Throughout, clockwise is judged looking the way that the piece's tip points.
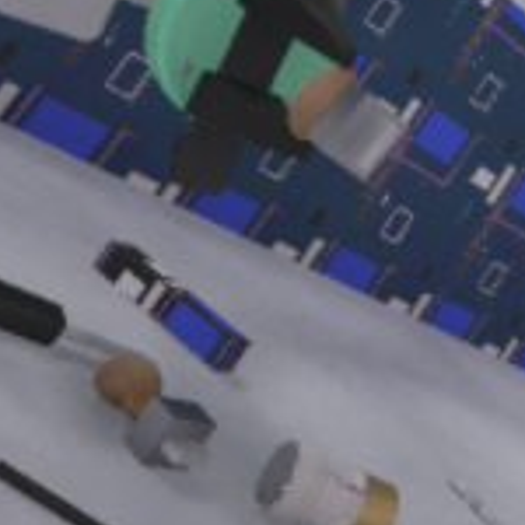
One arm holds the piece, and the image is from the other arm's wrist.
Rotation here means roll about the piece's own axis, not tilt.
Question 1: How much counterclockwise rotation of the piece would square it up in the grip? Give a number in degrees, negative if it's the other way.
-16
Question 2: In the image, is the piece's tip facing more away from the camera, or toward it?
toward
